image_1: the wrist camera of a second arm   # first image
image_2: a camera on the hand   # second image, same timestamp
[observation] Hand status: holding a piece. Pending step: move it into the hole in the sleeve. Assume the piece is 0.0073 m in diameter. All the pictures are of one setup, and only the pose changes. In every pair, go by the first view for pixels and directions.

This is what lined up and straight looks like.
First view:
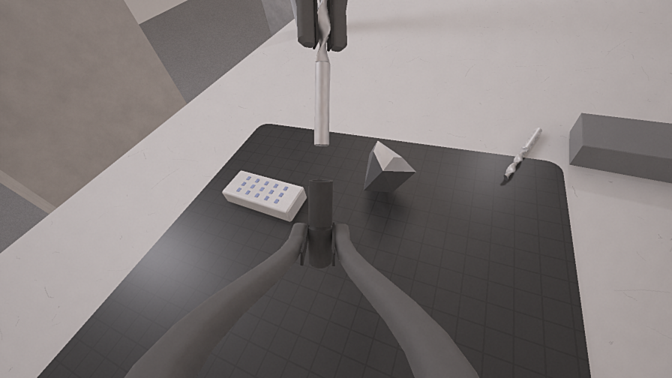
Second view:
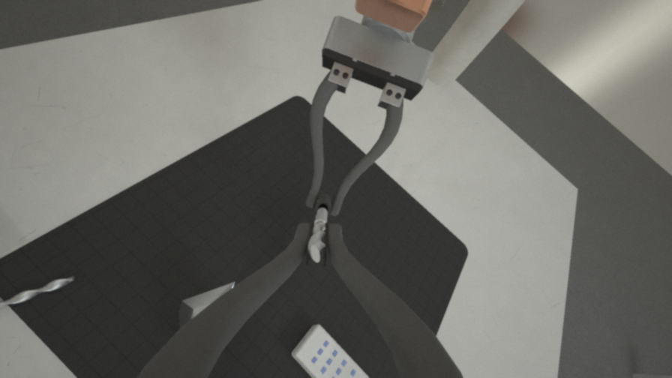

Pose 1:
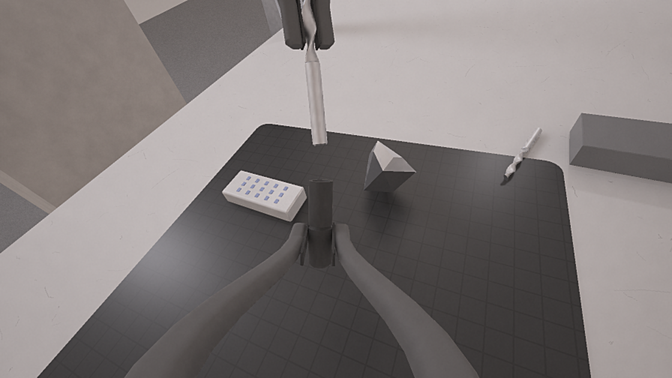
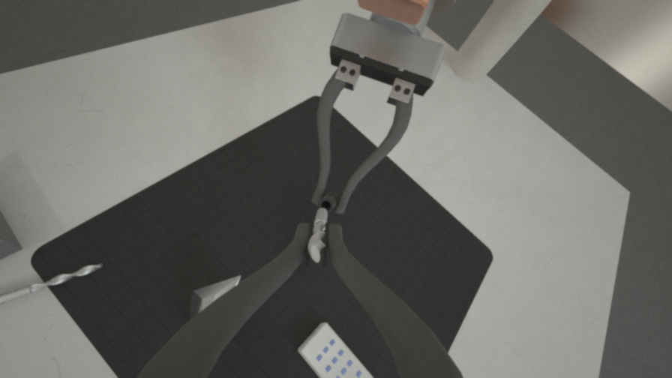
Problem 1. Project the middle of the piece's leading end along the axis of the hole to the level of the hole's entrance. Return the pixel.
(319,180)

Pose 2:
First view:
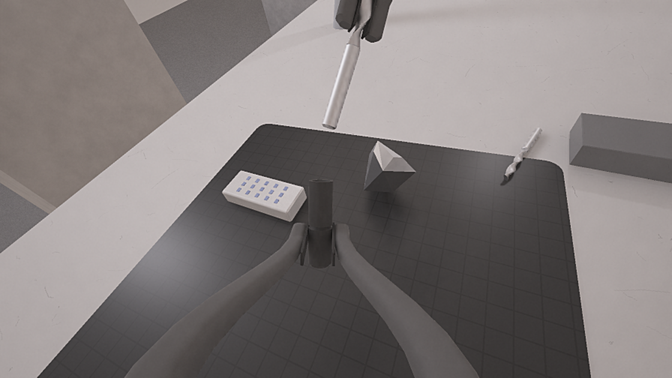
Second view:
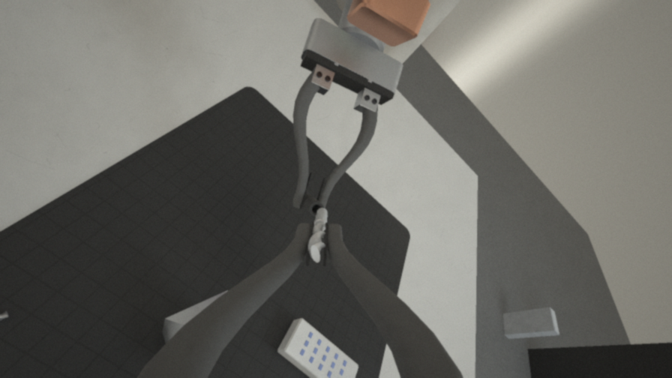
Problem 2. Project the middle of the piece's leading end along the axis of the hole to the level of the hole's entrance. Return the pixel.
(327,181)

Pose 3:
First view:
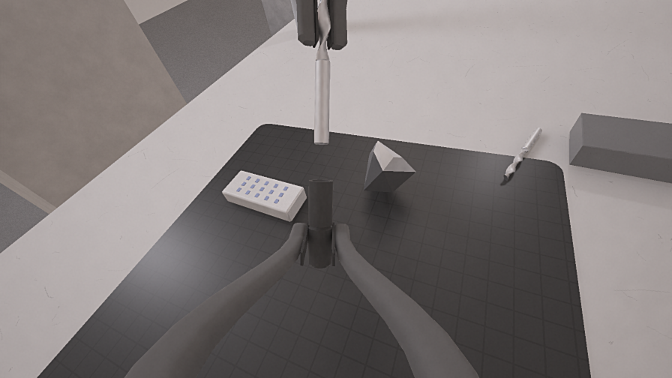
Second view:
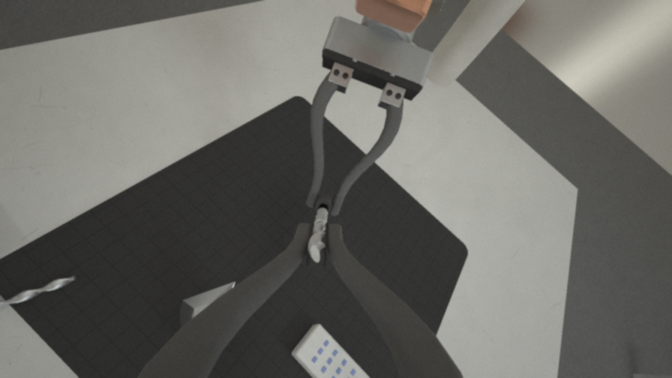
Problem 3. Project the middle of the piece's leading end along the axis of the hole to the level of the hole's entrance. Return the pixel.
(321,180)
